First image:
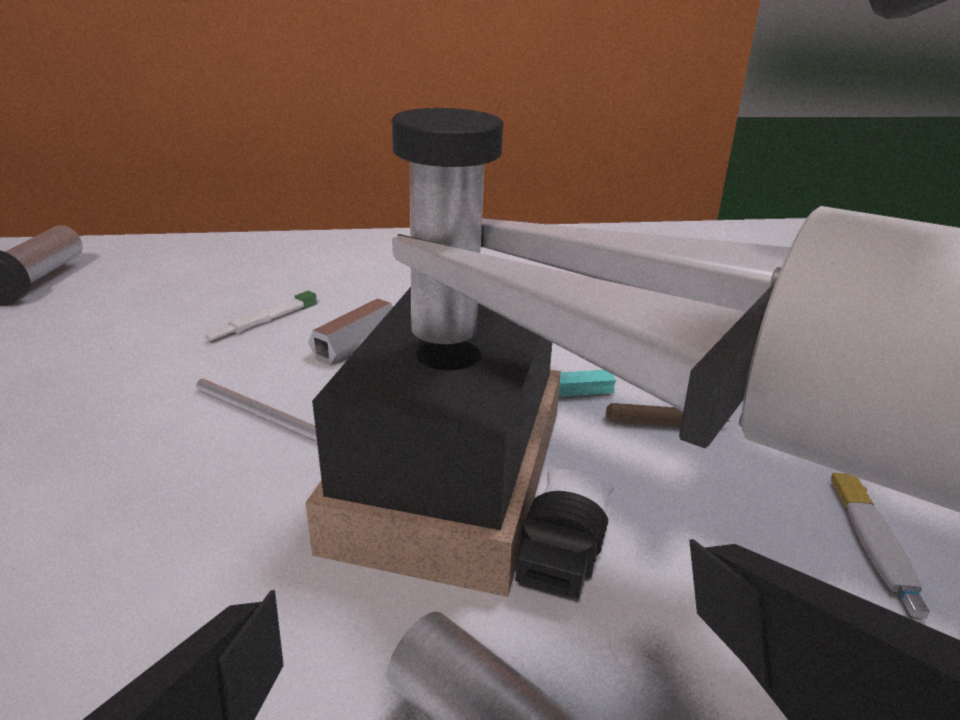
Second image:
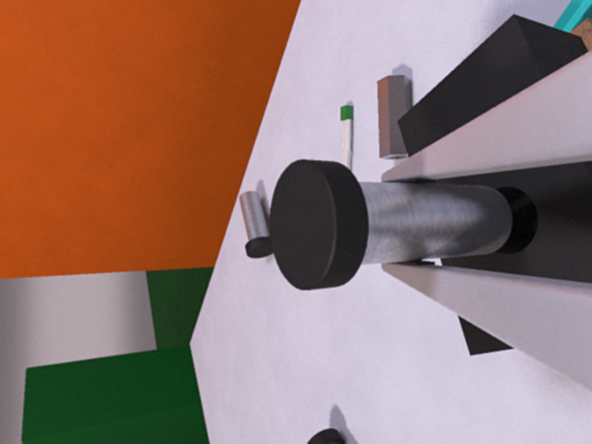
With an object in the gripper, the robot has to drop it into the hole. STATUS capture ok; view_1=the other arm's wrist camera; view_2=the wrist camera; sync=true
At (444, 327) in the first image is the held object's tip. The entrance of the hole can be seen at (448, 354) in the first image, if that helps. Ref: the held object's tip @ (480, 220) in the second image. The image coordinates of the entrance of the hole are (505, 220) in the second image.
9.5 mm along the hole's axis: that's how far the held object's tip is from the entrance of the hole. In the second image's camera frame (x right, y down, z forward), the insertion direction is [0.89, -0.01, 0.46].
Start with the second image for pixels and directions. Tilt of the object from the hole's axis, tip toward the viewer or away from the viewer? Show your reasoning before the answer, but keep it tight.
Tip at (480, 220)
50 mm back along its center line: (358, 223)
If it were straight, that would be at (354, 221)
The difference has a component of 3.6 px toward the viewer
At about 2.18 px/mm, that's 3.6 / 2.18 = 1.7 mm
Its rear end leans asin(1.7 / 50) = 2° that way, so its tip points away from the viewer
Final answer: Away
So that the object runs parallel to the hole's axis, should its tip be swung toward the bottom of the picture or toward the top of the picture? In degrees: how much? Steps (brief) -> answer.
Tip at (480, 220)
50 mm back along its center line: (358, 223)
If it were straight, that would be at (354, 221)
The difference has a component of 2.2 px toward the bottom of the picture
At about 3.69 px/mm, that's 2.2 / 3.69 = 0.6 mm
Its rear end leans asin(0.6 / 50) = 1° that way, so its tip points toward the top of the picture
Final answer: 1° down
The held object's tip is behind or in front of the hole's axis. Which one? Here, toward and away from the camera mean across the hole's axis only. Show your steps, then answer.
The second image: tip at (480, 220), hole at (505, 220)
The first image: tip at (444, 327), hole at (448, 354)
Let g be the gap along the axis, d the offset away from the second image's camera, and s the offset downward in the second image
s ≈ -0.2 mm
In the second image it looks 7.4 mm out along the axis: 0.59 g + 0.81 d = 7.4
In the first image it looks 9.0 mm out along the axis: 0.88 g + 0.3 d - 0.38 s = 9.0
Solving: g = 9.3 mm, d = 2.3 mm
Final answer: Behind
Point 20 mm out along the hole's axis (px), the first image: (449, 301)
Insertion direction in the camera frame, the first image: [-0.02, 0.87, 0.49]
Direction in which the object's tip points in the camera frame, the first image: [-0.04, 0.86, 0.51]
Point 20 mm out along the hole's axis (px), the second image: (463, 220)
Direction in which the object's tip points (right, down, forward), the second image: [0.87, -0.02, 0.49]
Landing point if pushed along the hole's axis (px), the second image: (499, 219)
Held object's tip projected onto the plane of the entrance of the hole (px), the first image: (444, 352)
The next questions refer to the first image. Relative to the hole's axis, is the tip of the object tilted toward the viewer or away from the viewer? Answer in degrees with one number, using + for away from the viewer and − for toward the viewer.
2
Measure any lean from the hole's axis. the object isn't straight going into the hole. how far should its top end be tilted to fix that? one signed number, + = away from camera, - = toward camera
+2°
